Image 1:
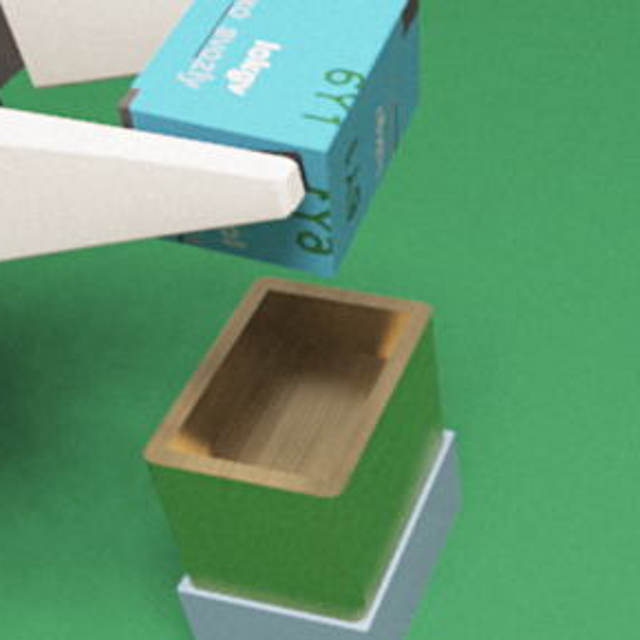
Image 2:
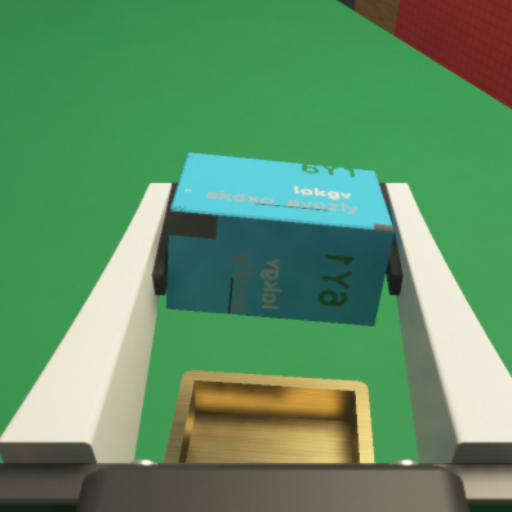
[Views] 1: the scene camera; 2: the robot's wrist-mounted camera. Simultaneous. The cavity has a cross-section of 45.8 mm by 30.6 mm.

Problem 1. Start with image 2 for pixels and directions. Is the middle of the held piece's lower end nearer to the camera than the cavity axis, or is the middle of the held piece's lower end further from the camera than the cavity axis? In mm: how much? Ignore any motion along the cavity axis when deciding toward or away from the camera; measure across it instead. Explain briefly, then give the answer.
Image 2: leading end at x=271, y=280, cavity at x=272, y=429
Image 1: leading end at x=290, y=166, cavity at x=295, y=377
Let g be the gap along the axis, d the offset away from image 2's camera, and s the offset to the right in image 2
s ≈ -2.4 mm
In image 2 it looks 33.1 mm out along the axis: 0.62 g + 0.78 d + 0.01 s = 33.1
In image 1 it looks 33.4 mm out along the axis: 0.74 g - 0.34 d - 0.58 s = 33.4
Solving: g = 46.0 mm, d = 5.9 mm
So: 5.9 mm further
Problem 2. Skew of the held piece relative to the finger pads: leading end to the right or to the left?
Left
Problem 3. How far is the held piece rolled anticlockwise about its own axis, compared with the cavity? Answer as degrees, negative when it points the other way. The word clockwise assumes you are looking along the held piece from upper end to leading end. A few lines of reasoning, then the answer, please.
Across its leading end, its midline runs from x=175, y=272 to x=365, y=289
Matched to the cavity, that would run from x=176, y=270 to x=366, y=291
So it's rolled about 2° anticlockwise
So: +2
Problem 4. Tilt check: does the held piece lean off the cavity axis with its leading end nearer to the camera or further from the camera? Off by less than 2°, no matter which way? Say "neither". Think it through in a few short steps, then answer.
If it were straight, the held piece would be seen about 51° from end-on
It's seen about 57° from end-on
Its upper end leans 57 - 51 = 6° further from the camera, so its leading end points nearer to the camera
So: Nearer
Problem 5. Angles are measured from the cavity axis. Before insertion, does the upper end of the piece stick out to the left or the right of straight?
right
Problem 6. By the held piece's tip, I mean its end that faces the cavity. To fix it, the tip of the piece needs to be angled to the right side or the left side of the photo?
It needs to be angled to the right side.
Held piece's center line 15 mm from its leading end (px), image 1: x=283, y=88
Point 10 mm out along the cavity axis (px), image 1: x=286, y=337
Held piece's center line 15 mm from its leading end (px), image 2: x=278, y=224
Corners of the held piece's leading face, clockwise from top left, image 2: x=183, y=240, x=358, y=256, x=374, y=327, x=165, y=309
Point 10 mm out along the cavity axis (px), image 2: x=273, y=404
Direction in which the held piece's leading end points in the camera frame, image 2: [-0.11, 0.89, 0.44]
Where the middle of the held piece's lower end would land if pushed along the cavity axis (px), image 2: x=264, y=411
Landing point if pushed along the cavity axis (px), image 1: x=329, y=374
